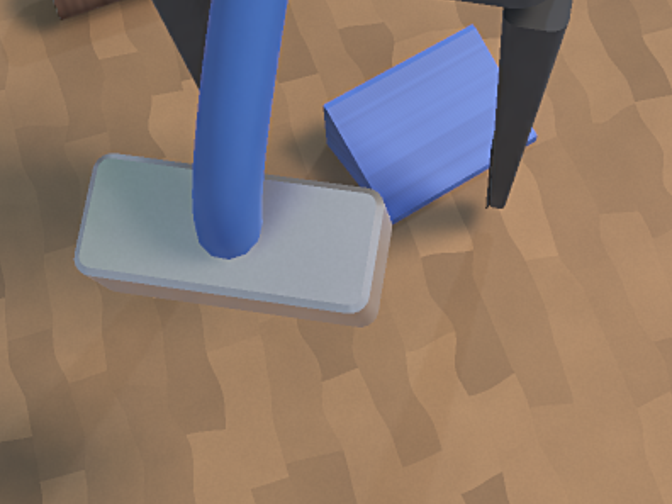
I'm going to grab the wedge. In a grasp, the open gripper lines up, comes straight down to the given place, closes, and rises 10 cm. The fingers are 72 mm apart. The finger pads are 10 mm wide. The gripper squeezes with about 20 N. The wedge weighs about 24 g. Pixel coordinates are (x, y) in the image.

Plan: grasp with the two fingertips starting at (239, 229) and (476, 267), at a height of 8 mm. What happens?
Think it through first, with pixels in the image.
Way in: clear.
Between the pads: nothing. They close 17 mm to the side of it.
Answer: The fingers miss it, and close on air.
